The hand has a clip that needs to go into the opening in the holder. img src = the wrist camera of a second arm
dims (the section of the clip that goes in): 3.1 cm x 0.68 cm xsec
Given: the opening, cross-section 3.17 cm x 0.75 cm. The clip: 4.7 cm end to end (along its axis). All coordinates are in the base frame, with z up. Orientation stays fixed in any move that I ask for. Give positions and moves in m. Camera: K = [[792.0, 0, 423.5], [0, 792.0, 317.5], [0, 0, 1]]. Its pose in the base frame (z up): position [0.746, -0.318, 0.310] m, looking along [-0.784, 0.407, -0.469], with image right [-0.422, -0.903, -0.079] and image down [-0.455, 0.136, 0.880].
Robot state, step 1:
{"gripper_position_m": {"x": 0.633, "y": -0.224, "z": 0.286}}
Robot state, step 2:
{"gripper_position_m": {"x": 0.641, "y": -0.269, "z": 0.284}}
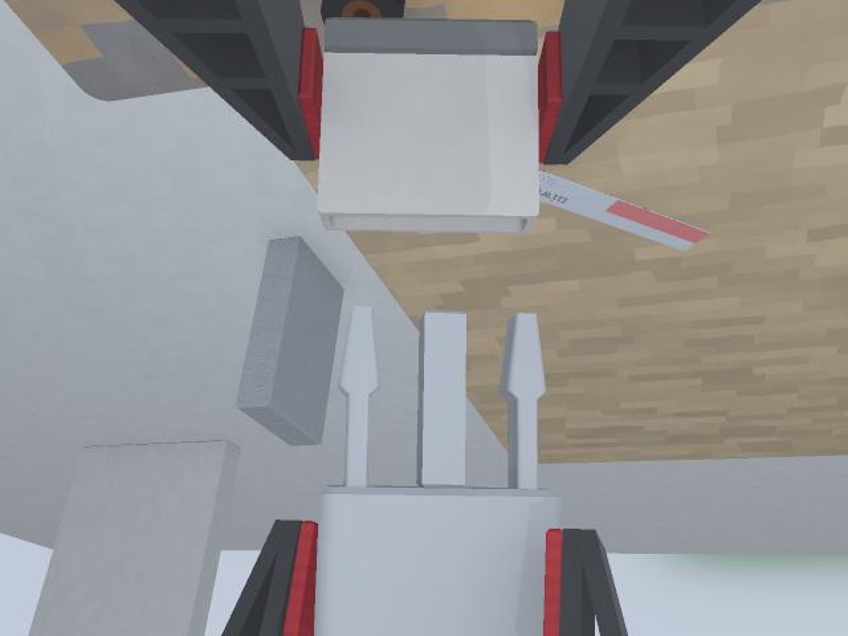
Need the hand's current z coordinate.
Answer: 0.284 m
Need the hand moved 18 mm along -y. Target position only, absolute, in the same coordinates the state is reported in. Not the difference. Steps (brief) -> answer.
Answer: Now at {"x": 0.641, "y": -0.269, "z": 0.284}
Move by {"x": 0.000, "y": -0.018, "z": 0.000}
x: 0.641 + 0.000 = 0.641
y: -0.269 - 0.018 = -0.287
z: 0.284 + 0.000 = 0.284
Final answer: {"x": 0.641, "y": -0.287, "z": 0.284}
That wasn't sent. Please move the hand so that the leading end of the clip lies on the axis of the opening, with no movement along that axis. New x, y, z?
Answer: {"x": 0.638, "y": -0.265, "z": 0.283}
